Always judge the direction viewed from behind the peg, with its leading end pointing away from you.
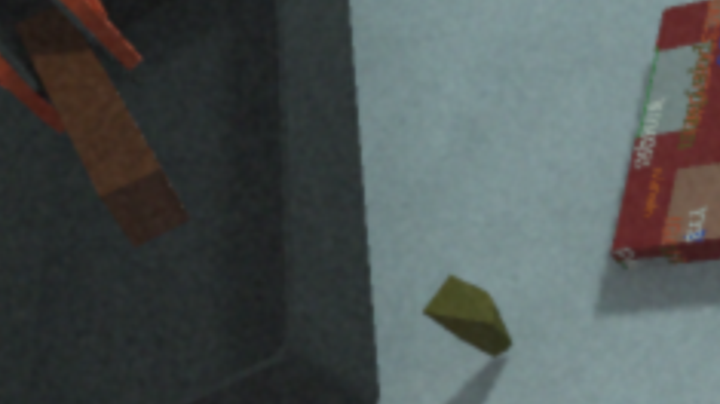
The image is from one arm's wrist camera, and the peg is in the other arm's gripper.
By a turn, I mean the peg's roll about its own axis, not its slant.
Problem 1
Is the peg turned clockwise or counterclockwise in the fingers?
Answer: counterclockwise

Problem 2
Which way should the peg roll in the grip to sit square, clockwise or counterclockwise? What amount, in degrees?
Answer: clockwise, 15 deg
